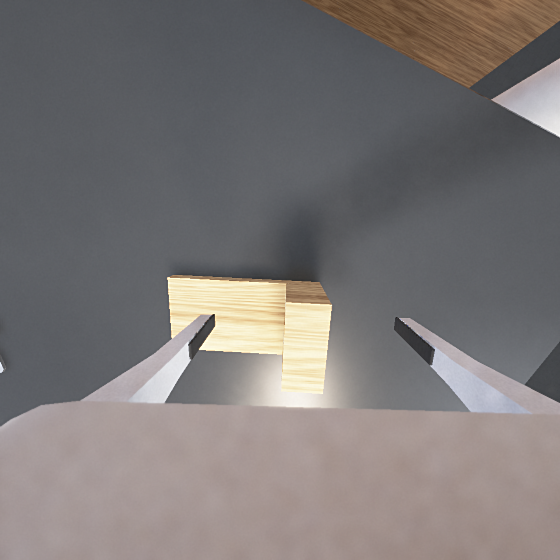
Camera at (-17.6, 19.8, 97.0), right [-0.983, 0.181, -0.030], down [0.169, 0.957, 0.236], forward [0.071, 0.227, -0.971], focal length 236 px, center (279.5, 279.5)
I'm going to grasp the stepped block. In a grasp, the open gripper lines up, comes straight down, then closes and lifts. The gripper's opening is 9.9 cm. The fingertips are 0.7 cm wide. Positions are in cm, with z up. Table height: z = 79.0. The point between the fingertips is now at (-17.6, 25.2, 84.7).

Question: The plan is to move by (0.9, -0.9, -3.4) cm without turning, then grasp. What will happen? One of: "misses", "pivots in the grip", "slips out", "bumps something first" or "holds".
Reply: holds
